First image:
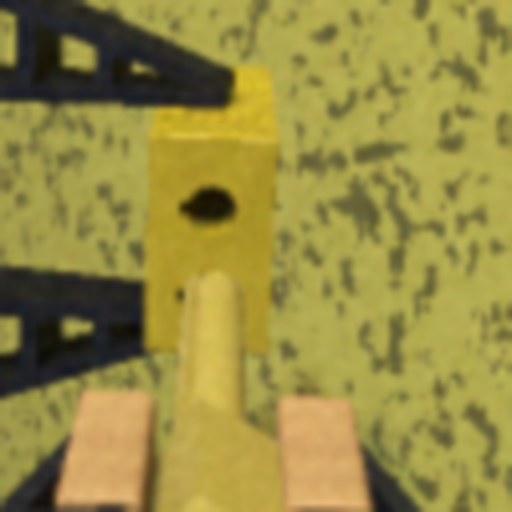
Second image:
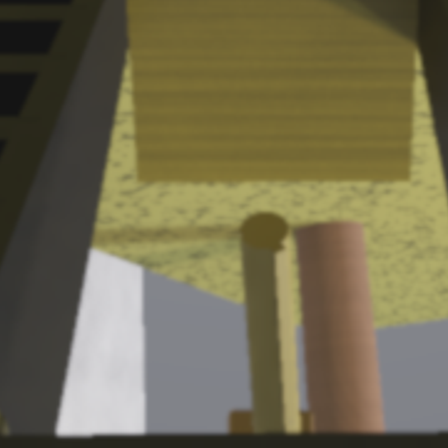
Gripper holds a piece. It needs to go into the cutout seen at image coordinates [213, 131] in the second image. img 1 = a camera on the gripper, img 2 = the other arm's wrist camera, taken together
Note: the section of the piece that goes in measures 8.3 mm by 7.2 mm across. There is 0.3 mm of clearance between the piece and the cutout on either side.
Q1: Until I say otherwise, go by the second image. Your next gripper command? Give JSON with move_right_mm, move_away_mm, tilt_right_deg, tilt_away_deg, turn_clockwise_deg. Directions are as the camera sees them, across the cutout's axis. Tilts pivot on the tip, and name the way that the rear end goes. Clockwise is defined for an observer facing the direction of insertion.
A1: {"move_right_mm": -6.8, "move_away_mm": -1.1, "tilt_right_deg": -2, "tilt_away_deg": 0, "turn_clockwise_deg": -30}
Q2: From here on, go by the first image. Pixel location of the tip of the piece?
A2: (217, 296)
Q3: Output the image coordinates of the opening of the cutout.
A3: (208, 297)
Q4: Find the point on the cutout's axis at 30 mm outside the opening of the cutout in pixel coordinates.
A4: (205, 370)
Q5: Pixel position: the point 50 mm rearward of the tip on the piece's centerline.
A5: (215, 431)
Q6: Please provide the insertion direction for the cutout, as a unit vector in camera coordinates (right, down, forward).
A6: [-0.08, -0.41, 0.91]
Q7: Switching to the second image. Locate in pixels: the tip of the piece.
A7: (264, 229)
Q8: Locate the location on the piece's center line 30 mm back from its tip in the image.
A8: (273, 383)
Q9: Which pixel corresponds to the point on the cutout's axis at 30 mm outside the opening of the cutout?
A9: (218, 298)
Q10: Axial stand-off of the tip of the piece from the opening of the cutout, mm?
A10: 18.6 mm
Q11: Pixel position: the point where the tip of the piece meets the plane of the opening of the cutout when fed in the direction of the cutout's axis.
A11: (263, 123)
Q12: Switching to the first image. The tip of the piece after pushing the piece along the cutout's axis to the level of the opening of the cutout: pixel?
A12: (218, 257)
